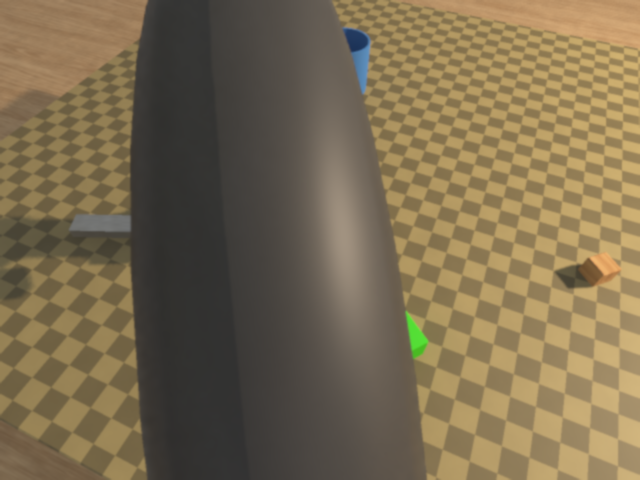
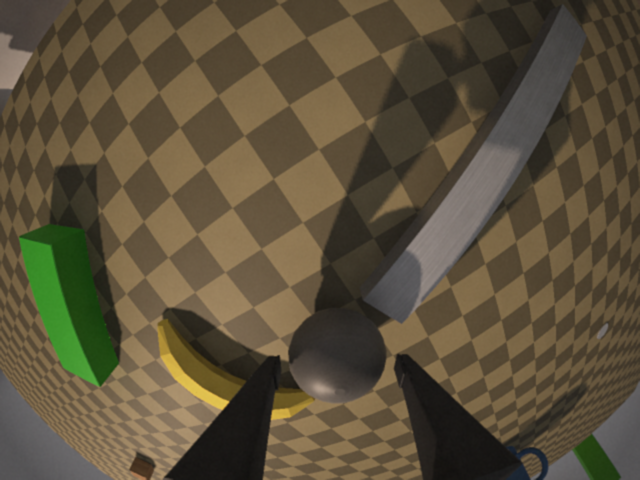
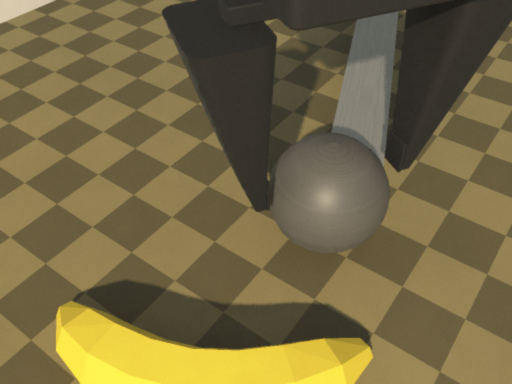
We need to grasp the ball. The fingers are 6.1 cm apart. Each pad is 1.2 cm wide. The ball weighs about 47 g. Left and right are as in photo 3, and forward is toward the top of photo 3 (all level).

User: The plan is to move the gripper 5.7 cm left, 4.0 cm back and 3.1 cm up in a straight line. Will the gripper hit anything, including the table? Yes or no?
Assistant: Yes
